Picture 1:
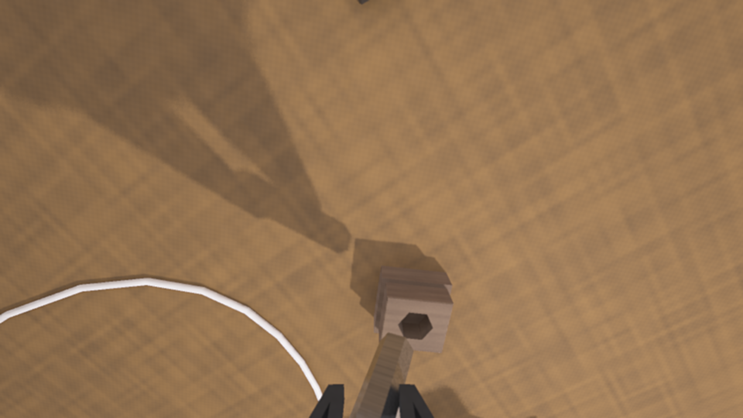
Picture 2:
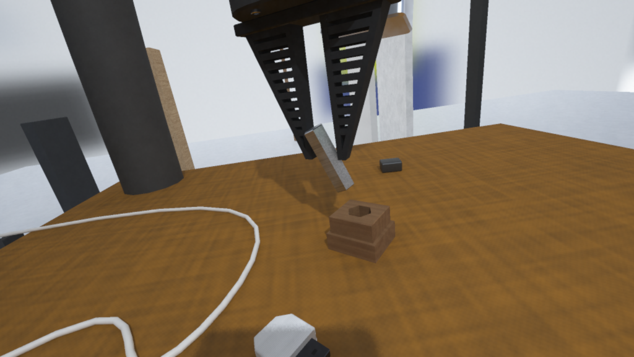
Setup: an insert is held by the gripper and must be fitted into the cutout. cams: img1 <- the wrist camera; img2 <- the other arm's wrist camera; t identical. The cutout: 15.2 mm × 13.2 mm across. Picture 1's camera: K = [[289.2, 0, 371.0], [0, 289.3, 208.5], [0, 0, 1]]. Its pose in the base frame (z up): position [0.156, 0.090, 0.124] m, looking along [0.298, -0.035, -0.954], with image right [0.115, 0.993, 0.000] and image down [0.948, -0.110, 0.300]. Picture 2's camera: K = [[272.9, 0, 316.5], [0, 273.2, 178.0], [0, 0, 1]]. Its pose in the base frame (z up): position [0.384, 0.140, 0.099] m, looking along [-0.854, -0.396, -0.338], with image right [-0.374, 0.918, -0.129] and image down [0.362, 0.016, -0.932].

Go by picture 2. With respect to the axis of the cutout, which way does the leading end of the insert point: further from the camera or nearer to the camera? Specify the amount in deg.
nearer, 1°

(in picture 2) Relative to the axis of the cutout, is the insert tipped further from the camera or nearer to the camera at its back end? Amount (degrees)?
further, 1°

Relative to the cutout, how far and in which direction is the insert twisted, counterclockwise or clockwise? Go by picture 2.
It's twisted 7° counterclockwise.

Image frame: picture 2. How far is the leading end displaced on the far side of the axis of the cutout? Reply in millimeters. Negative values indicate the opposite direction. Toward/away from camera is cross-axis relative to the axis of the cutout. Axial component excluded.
6.6

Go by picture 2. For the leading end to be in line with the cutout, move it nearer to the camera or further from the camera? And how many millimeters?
nearer, 6.6 mm

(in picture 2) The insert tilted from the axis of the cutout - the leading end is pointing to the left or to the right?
right

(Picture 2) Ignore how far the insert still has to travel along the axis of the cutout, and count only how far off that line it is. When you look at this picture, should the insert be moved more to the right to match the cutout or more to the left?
right

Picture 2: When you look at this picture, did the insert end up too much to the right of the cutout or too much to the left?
left
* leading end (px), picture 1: (396,344)
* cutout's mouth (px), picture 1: (415,326)
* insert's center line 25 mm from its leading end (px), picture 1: (374,411)
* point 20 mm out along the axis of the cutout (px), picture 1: (423,365)
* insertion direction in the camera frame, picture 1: [0.00, -0.30, 0.95]
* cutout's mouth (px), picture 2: (359,211)
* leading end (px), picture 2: (345,186)
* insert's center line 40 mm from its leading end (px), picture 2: (313,129)
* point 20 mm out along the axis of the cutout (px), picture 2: (356,180)
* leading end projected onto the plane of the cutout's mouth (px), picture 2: (347,207)
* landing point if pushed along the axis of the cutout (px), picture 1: (394,320)
